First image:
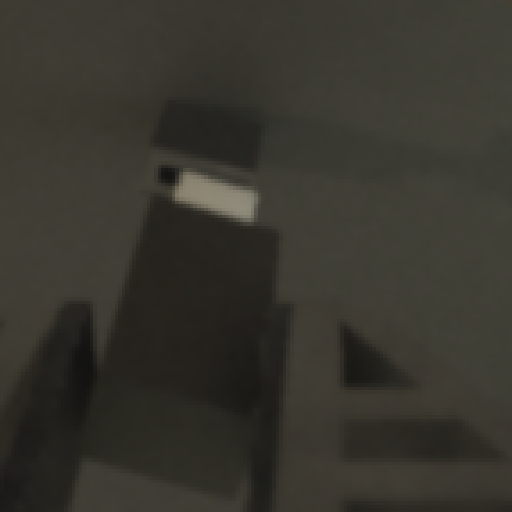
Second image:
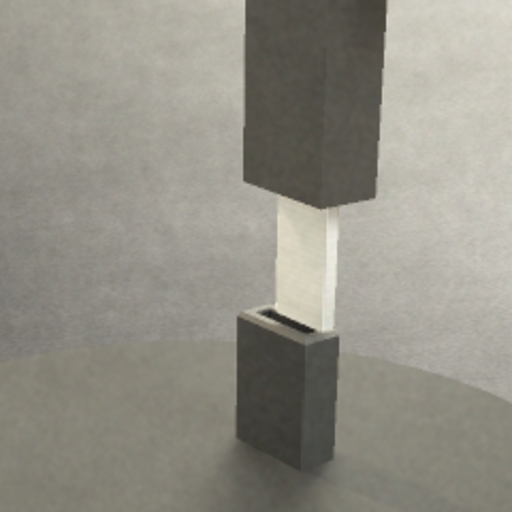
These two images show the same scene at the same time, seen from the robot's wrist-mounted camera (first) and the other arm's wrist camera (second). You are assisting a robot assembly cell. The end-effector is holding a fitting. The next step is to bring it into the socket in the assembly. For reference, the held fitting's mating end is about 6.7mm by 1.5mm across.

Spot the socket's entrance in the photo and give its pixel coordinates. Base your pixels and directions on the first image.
(196, 184)

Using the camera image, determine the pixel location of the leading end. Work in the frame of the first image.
(217, 188)

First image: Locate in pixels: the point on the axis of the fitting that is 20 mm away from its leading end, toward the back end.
(196, 294)

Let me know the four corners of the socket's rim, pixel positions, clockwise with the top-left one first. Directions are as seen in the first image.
(160, 165), (237, 186), (232, 203), (156, 182)

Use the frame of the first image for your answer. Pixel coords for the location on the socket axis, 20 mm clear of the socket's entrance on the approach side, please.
(171, 288)

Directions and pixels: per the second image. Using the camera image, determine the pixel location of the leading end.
(304, 320)

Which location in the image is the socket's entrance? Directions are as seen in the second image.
(287, 320)

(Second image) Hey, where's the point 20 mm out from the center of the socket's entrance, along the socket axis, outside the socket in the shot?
(294, 95)

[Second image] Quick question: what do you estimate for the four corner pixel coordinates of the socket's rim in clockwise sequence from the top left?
(256, 312), (270, 308), (320, 329), (306, 333)

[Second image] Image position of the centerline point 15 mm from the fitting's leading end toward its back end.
(309, 153)

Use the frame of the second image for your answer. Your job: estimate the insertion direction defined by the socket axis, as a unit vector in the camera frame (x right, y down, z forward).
[-0.05, 0.86, 0.50]

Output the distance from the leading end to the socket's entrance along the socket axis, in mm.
0.5

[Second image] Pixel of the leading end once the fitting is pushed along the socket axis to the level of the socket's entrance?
(303, 325)

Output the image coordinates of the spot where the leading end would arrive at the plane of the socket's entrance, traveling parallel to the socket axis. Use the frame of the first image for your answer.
(218, 186)

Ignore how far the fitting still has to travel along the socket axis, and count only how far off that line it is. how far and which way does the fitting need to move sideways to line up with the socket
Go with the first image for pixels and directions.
1.8 mm left

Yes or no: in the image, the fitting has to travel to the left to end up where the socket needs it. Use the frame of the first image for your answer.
Yes

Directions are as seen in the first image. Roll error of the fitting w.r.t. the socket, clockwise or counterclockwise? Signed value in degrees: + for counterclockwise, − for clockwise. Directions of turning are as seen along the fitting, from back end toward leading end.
-2

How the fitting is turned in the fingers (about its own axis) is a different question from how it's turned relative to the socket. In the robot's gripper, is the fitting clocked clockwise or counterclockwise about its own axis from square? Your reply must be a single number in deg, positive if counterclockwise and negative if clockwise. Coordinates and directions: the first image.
-19
